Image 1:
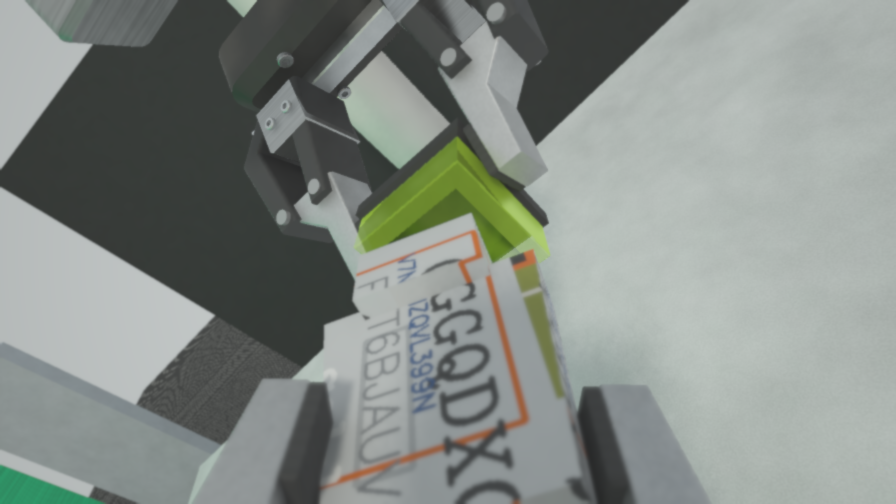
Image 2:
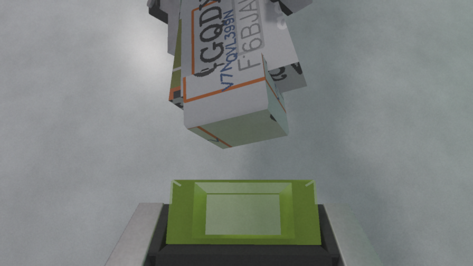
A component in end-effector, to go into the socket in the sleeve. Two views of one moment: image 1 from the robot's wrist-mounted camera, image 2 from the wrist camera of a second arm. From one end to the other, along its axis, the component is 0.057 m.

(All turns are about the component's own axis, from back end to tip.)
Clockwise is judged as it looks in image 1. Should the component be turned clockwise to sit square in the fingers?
Yes
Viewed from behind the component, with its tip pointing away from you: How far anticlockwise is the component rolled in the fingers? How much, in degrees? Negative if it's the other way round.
21.6
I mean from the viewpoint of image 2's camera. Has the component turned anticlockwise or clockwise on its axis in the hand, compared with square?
Clockwise
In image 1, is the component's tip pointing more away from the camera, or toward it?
Away
